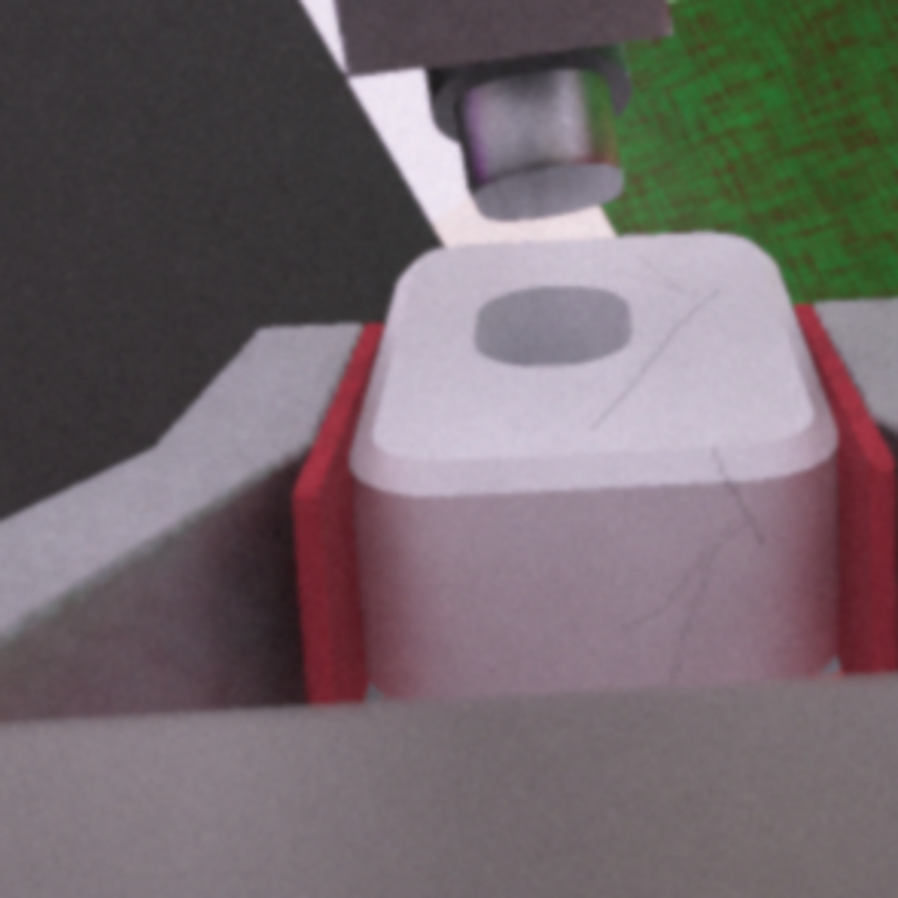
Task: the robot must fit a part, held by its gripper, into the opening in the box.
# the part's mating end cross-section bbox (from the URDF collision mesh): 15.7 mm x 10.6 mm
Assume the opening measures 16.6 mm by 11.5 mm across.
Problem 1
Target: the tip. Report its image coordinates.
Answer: (549, 194)
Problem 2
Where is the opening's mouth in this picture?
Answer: (553, 323)
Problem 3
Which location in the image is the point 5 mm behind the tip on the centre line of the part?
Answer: (536, 125)
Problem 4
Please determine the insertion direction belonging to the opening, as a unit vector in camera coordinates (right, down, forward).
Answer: [0.03, 0.97, 0.24]
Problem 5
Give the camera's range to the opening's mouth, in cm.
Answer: 12.9 cm
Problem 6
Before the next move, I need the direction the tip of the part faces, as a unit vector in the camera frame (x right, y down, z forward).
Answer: [0.19, 0.95, -0.26]
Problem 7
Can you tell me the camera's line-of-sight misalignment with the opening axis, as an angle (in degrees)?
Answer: 69
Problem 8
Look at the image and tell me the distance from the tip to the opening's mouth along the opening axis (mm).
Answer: 11.7
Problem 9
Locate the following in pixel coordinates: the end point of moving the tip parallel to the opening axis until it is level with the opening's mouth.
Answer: (556, 354)
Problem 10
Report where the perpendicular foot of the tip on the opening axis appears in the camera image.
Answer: (546, 170)
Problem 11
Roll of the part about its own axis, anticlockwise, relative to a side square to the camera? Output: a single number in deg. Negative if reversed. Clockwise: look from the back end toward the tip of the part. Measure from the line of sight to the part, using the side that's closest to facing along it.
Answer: -1
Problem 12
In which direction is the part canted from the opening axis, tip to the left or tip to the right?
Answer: right
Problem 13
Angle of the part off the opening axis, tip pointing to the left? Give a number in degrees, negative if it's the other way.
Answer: -7
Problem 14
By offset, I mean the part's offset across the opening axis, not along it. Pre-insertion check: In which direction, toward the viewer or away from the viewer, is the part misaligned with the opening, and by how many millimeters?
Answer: Toward the viewer, 6.0 mm
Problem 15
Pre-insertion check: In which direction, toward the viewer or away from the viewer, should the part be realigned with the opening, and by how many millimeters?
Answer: Away from the viewer, 6.0 mm
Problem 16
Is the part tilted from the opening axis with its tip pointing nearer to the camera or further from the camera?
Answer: nearer
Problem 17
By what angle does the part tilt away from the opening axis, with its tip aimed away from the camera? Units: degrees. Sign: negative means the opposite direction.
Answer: -30
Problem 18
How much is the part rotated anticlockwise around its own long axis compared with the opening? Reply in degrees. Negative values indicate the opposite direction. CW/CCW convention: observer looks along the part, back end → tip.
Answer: 0
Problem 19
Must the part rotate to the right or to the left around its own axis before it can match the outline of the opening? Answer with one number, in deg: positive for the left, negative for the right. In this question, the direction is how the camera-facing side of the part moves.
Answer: 0
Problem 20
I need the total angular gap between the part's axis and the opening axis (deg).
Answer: 30
